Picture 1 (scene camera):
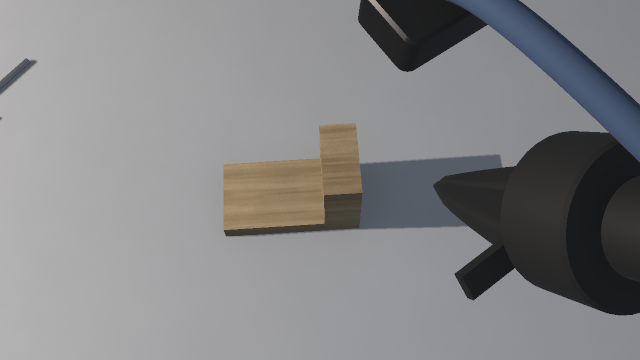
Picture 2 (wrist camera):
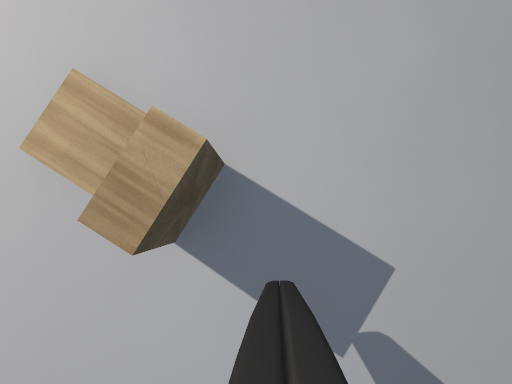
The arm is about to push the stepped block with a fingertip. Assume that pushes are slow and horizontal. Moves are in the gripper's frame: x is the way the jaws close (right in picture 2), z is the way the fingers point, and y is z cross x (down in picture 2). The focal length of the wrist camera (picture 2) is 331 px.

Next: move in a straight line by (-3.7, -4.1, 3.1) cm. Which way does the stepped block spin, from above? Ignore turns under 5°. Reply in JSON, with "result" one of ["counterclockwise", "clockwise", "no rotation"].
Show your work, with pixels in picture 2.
The push goes from (279, 286) to (187, 161).
In picture 2, it goes mostly up.
The center of mass is at (141, 169). Projected to the push's height, it's at (133, 166).
The push's line passes right of the center of mass.
Pushing up, right of the center of mass, turns it counterclockwise.
Answer: {"result": "counterclockwise"}
